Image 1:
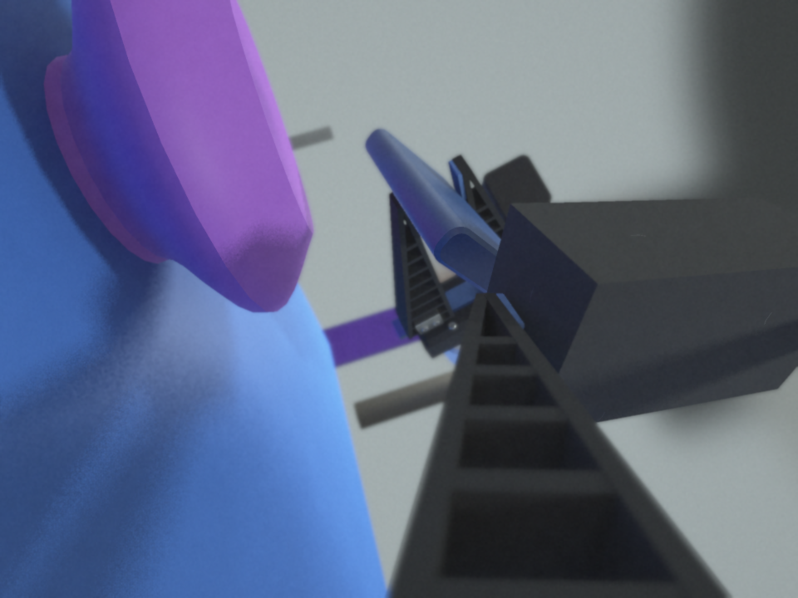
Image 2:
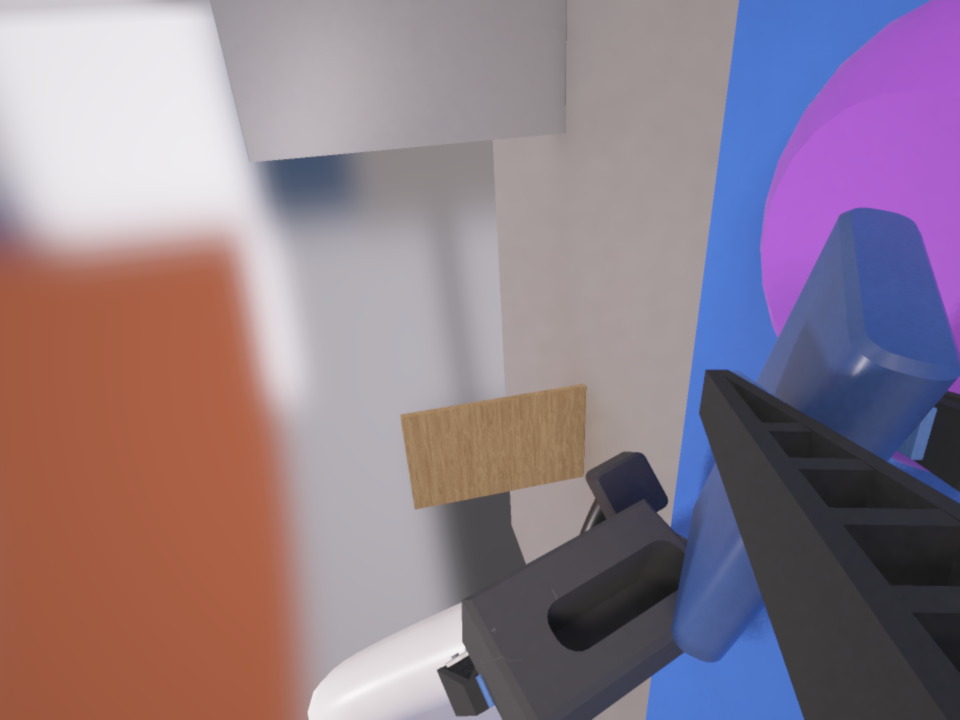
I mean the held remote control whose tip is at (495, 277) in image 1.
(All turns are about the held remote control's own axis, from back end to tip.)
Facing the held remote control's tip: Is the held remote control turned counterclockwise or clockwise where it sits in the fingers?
Counterclockwise
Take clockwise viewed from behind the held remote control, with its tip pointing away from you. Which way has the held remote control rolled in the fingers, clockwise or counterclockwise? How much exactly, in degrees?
Clockwise, 25 degrees
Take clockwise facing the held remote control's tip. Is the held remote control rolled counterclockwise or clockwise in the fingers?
Counterclockwise
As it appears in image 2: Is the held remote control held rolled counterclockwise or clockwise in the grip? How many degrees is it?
Clockwise, 25 degrees
